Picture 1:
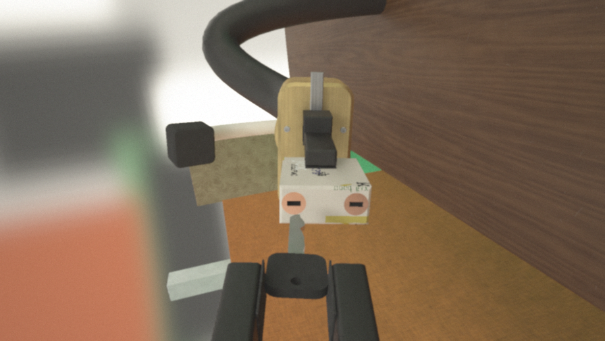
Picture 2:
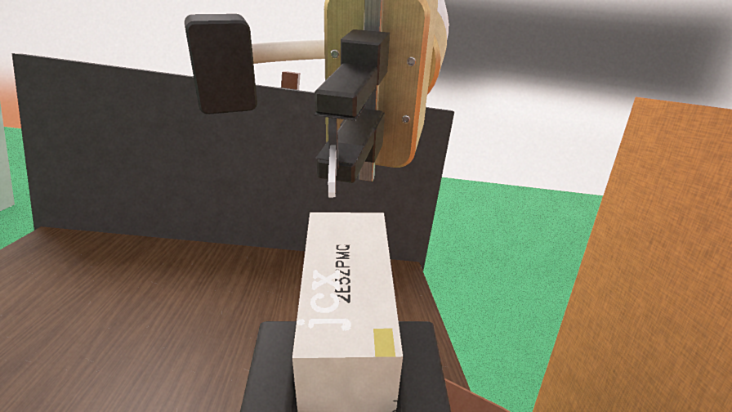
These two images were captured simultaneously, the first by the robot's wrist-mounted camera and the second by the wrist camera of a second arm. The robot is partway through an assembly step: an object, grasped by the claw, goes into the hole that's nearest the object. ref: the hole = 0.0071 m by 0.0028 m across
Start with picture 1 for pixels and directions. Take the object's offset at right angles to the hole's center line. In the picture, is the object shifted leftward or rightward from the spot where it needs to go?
It's shifted rightward.
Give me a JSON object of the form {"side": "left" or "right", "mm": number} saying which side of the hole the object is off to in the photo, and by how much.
{"side": "right", "mm": 1.8}
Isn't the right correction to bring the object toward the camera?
No
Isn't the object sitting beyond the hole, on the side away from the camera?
No
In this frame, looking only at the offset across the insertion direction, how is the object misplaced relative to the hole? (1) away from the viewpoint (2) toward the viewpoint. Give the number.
2
